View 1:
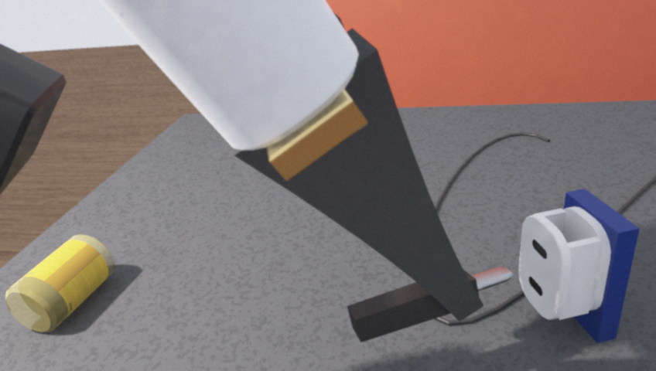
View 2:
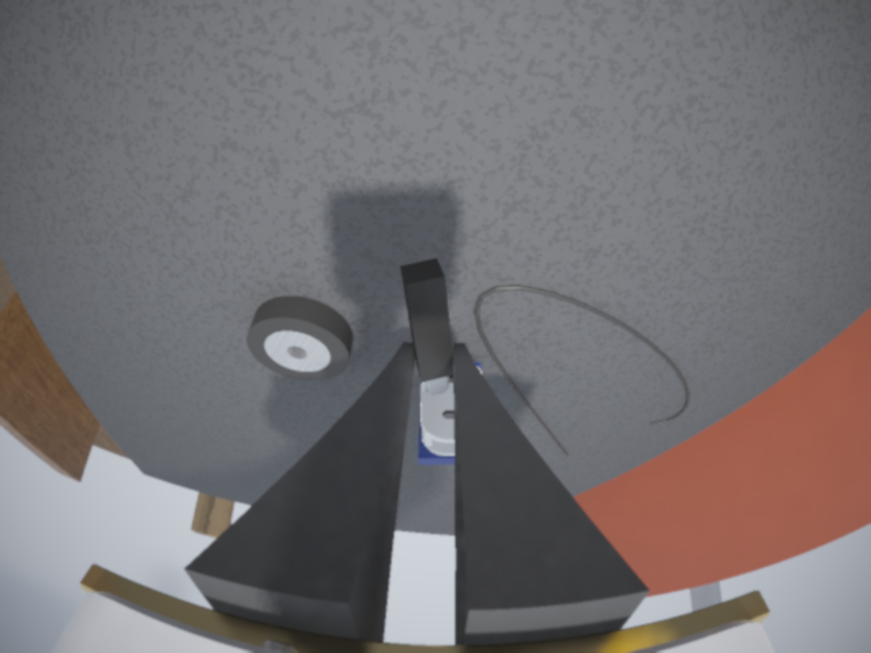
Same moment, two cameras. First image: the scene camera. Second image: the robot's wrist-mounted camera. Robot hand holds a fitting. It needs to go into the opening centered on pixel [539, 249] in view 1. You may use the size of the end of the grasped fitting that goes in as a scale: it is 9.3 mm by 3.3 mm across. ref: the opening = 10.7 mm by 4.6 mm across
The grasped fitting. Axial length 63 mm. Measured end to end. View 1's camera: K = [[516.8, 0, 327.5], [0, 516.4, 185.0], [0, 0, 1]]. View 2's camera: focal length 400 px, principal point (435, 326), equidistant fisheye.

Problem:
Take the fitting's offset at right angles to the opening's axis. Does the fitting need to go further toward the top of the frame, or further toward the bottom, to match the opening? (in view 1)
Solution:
Further toward the top
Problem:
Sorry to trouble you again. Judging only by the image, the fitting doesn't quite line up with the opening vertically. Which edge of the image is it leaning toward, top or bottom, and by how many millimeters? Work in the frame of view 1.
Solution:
Bottom, 6.0 mm
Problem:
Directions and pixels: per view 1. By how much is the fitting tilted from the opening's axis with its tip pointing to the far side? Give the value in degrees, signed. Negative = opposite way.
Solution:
+1
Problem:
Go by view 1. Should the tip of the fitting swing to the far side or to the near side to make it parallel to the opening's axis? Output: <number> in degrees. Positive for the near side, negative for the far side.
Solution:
+1
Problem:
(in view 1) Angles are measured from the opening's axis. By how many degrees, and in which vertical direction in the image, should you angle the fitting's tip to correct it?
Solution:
6° down
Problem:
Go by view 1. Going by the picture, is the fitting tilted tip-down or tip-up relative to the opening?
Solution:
tip-up
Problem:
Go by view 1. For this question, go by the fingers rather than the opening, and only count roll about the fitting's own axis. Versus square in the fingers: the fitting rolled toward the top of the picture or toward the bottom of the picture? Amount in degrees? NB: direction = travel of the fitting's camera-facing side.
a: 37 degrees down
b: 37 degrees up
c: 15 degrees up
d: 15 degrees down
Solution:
c
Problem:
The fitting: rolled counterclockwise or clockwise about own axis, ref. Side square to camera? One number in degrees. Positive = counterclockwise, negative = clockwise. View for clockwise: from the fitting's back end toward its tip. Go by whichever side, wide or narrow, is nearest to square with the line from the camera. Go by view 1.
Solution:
-30
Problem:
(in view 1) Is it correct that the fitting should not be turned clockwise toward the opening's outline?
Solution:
No
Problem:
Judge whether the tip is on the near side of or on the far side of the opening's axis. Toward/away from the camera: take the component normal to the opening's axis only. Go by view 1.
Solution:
Near side
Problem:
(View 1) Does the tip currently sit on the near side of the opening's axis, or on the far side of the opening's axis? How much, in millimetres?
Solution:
Near side, 4.3 mm
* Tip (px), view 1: (508, 272)
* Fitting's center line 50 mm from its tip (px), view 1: (387, 312)
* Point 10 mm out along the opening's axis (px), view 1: (516, 254)
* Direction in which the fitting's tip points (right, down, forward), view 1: [0.95, -0.27, 0.16]
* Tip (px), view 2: (438, 391)
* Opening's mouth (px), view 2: (454, 414)
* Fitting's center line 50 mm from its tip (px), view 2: (426, 303)
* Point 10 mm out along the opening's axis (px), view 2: (455, 403)
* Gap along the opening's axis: 17.1 mm
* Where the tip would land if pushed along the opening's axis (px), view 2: (438, 411)
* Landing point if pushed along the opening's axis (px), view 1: (549, 262)
